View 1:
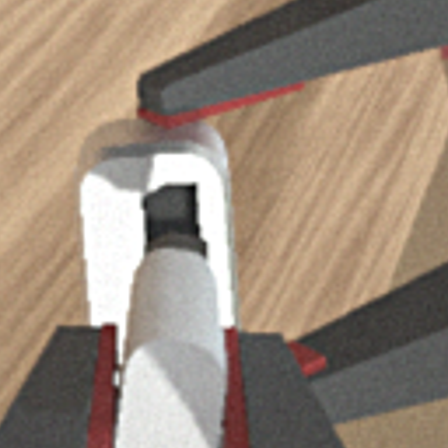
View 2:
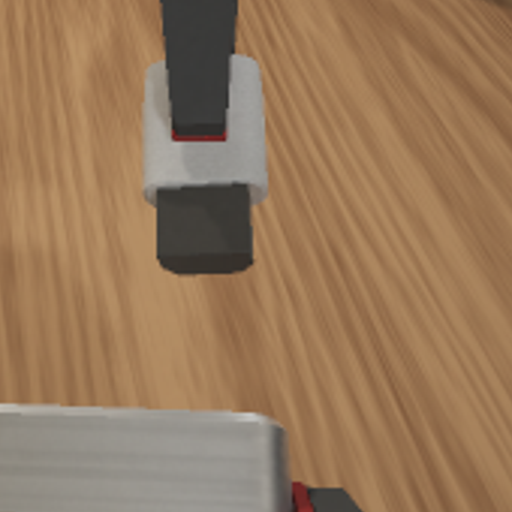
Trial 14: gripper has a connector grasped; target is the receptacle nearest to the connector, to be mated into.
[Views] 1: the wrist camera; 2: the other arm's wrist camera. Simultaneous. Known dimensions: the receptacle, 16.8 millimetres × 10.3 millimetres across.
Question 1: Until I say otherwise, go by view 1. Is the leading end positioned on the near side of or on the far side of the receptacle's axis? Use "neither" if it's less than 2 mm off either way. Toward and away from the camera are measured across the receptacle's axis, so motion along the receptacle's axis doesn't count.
near side
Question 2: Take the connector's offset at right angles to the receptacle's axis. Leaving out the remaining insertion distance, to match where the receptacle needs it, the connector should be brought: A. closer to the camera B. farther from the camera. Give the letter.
B
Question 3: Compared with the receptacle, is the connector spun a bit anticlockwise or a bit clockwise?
clockwise
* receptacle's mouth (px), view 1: (172, 230)
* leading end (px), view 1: (169, 285)
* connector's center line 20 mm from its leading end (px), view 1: (169, 351)
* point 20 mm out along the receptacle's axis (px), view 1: (172, 281)
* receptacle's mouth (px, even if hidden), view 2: (193, 424)
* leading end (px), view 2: (206, 264)
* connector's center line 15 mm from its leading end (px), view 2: (205, 185)
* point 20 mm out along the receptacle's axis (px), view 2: (191, 302)
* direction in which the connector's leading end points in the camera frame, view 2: [-0.04, 0.84, -0.54]
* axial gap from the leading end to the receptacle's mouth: 26.9 mm
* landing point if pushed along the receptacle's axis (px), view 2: (209, 425)
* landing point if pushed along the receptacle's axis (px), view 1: (170, 215)
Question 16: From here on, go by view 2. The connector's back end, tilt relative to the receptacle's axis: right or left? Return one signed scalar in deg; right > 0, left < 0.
0
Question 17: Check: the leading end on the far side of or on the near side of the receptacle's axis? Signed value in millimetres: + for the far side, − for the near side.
+0.3
